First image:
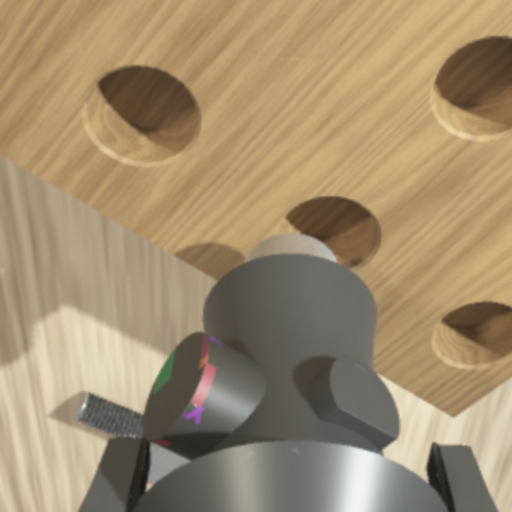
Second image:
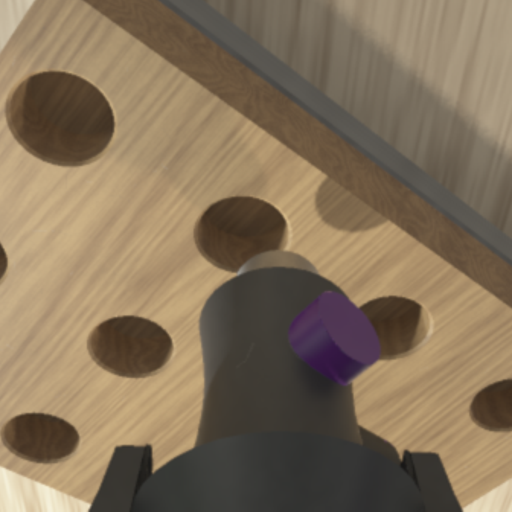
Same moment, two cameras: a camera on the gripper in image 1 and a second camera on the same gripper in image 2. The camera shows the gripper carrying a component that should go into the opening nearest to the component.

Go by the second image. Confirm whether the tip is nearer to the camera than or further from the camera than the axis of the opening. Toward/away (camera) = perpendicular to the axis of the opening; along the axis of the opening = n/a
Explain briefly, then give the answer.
The second image: tip at [278, 282], opening at [243, 235]
The first image: tip at [290, 268], opening at [328, 238]
Let g be the gap along the axis, d the offset away from the second image's camera, and s the offset to the right in the second image
s ≈ 8.4 mm
In the second image it looks 9.6 mm out along the axis: 0.61 g + 0.79 d - 0.04 s = 9.6
In the first image it looks 5.3 mm out along the axis: 0.65 g - 0.75 d - 0.09 s = 5.3
Solving: g = 12.6 mm, d = 2.8 mm
=> further
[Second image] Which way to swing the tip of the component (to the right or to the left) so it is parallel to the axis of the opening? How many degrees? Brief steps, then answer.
Tip at [278, 282]
30 mm back along its center line: [278, 395]
If it were straight, that would be at [278, 395]
The difference has a component of 0.0 px to the left
At about 5.56 px/mm, that's 0.0 / 5.56 = 0.0 mm
Its back end leans asin(0.0 / 30) = 0° that way
=> 0°
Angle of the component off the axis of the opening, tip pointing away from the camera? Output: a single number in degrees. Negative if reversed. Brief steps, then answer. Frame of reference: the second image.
If it were straight, the component would be seen about 42° from end-on
It's seen about 42° from end-on
Its back end leans 42 - 42 = 0°
=> 0
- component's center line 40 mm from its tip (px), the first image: [290, 453]
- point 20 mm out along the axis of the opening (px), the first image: [333, 307]
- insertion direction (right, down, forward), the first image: [-0.02, -0.49, 0.87]
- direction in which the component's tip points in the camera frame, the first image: [-0.02, -0.49, 0.87]
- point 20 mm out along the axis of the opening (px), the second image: [238, 295]
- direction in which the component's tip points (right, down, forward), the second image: [-0.02, -0.49, 0.87]
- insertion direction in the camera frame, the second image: [-0.02, -0.49, 0.87]
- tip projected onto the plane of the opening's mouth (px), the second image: [278, 246]
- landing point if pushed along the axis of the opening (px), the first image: [290, 227]
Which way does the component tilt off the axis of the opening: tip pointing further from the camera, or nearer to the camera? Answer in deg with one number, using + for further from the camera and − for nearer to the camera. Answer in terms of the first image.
0
